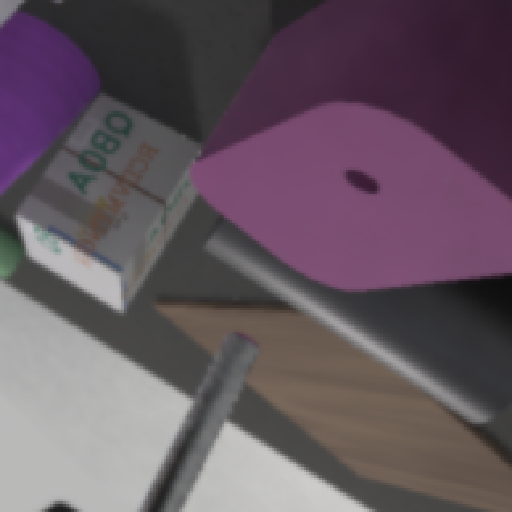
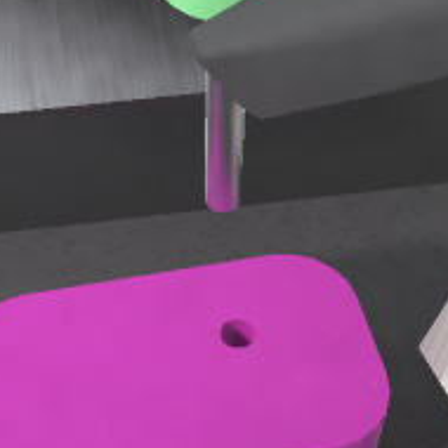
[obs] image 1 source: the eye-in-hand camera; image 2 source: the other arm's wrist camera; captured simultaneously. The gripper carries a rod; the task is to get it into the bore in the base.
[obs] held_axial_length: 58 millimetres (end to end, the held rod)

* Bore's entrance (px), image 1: (361, 181)
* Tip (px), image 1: (245, 338)
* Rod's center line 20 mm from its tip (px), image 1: (170, 489)
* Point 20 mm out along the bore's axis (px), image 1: (291, 309)
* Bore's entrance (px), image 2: (237, 333)
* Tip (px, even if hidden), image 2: (222, 201)
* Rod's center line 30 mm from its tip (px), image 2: (227, 26)
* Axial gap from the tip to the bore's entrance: 25.7 mm
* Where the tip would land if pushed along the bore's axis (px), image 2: (215, 324)
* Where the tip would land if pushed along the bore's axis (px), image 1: (337, 175)
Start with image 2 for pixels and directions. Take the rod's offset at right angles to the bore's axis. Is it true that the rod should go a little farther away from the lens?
No
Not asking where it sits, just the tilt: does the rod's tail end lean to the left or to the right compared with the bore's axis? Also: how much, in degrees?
Left, 1 degree
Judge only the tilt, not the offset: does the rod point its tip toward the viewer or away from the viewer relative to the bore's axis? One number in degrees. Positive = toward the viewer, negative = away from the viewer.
-5
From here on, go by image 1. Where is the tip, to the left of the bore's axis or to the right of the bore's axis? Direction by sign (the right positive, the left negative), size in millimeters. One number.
-3.0
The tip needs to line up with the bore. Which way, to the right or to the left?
Right
